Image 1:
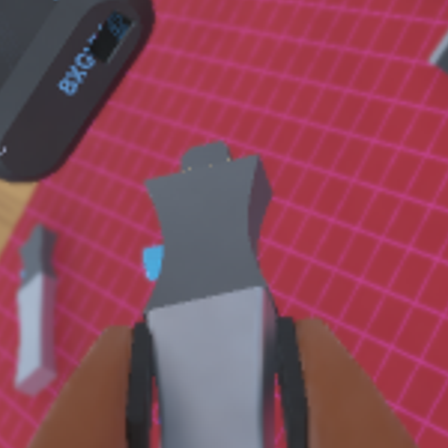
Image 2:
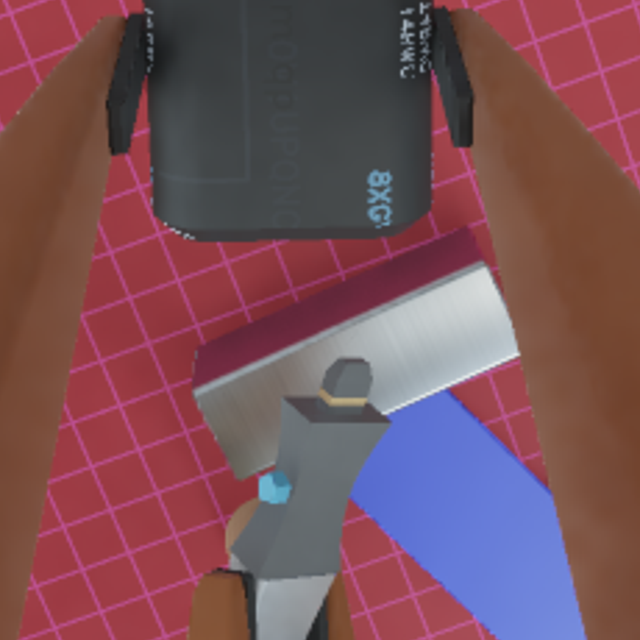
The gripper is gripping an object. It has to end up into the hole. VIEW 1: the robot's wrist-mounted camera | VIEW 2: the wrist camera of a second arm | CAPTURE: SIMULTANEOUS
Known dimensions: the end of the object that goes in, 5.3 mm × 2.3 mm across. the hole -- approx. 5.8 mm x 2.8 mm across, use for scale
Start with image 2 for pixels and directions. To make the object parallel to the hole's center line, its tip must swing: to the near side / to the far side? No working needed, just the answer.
near side

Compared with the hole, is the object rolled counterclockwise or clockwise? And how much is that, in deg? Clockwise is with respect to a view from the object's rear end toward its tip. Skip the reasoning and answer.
clockwise, 35°

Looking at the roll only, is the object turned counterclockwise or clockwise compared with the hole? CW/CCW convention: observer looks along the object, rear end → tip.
clockwise

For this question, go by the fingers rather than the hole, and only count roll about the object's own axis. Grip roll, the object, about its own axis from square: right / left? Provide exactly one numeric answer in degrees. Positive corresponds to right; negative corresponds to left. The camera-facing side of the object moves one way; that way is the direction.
-15

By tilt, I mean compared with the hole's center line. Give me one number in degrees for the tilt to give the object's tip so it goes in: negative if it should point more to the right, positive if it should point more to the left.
+19°

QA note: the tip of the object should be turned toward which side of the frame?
Left

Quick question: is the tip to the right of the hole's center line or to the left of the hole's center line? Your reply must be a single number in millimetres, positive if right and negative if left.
-1

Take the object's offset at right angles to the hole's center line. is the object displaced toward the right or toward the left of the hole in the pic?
toward the left

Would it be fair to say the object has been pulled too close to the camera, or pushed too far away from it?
pushed

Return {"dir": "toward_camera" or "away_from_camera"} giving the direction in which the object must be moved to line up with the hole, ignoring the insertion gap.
{"dir": "toward_camera"}
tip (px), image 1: [207, 149]
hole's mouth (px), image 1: [110, 38]
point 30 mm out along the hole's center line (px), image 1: [193, 161]
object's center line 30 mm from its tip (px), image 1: [214, 358]
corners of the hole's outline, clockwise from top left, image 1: [114, 11], [133, 22], [105, 63], [86, 53]
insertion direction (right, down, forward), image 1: [-0.34, -0.55, 0.77]
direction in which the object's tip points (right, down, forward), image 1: [-0.04, -0.72, 0.69]
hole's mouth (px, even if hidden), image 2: [366, 222]
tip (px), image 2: [355, 360]
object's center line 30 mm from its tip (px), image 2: [272, 597]
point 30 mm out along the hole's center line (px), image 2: [367, 475]
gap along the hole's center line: 20 mm
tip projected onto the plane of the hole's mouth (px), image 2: [353, 197]
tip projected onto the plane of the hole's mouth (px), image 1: [152, 71]
